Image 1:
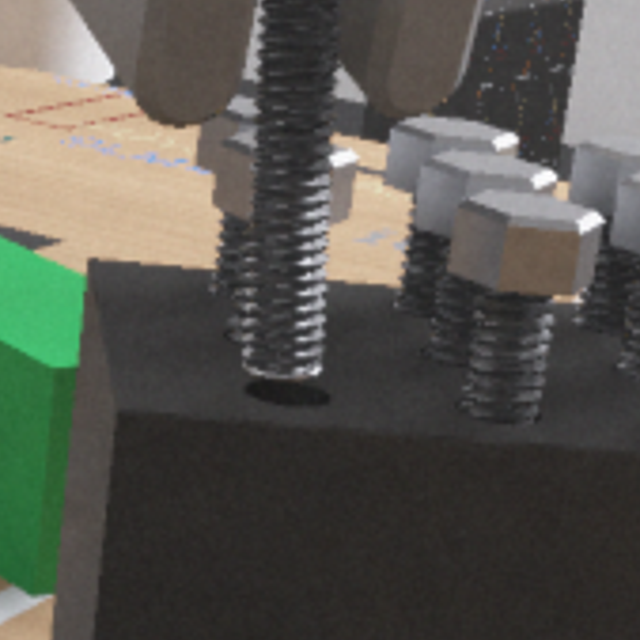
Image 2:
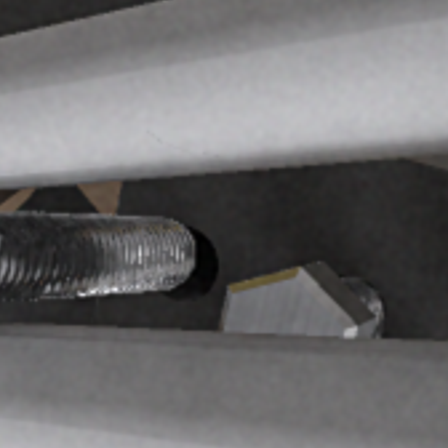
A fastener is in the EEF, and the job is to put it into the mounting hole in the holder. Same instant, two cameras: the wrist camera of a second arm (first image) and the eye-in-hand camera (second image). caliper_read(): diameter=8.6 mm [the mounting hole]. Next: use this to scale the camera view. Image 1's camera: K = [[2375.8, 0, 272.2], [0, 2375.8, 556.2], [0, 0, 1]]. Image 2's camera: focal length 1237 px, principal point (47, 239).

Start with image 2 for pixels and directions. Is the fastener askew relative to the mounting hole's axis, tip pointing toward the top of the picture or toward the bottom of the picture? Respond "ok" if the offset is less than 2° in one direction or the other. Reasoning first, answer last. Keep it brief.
Tip at (164, 253)
30 mm back along its center line: (24, 256)
If it were straight, that would be at (23, 282)
The difference has a component of 25.3 px toward the top of the picture
At about 11.2 px/mm, that's 25.3 / 11.2 = 2.3 mm
Its rear end leans asin(2.3 / 30) = 4° that way, so its tip points toward the bottom of the picture
Answer: down
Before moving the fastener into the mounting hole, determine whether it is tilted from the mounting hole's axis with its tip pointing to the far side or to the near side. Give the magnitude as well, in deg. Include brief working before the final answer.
Tip at (164, 253)
30 mm back along its center line: (24, 256)
If it were straight, that would be at (23, 282)
The difference has a component of 5.6 px to the near side
At about 9.53 px/mm, that's 5.6 / 9.53 = 0.6 mm
Its rear end leans asin(0.6 / 30) = 1° that way, so its tip points to the far side
Answer: far side, 1°
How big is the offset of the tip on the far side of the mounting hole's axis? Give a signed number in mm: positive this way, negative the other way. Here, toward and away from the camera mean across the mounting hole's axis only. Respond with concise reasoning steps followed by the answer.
Image 2: tip at (164, 253), mounting hole at (183, 263)
Image 1: tip at (281, 370), mounting hole at (287, 393)
Let g be the gap along the axis, d the offset away from image 2's camera, and s the offset downward in image 2
s ≈ -1.6 mm
In image 2 it looks 1.7 mm out along the axis: 0.41 g + 0.91 d + 0.01 s = 1.7
In image 1 it looks 2.1 mm out along the axis: 0.96 g - 0.23 d + 0.17 s = 2.1
Solving: g = 2.6 mm, d = 0.7 mm
Answer: 0.7
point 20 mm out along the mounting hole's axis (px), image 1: (313, 190)
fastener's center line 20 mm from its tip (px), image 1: (292, 164)
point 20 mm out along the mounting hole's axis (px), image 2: (99, 282)
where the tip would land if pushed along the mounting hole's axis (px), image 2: (174, 251)
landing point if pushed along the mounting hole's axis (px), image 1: (278, 396)
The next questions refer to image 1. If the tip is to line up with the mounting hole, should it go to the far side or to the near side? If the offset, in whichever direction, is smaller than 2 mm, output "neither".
neither
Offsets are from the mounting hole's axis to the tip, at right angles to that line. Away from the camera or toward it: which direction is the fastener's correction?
Away from the camera.
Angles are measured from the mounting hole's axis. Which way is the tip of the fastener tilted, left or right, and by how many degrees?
Right, 4 degrees
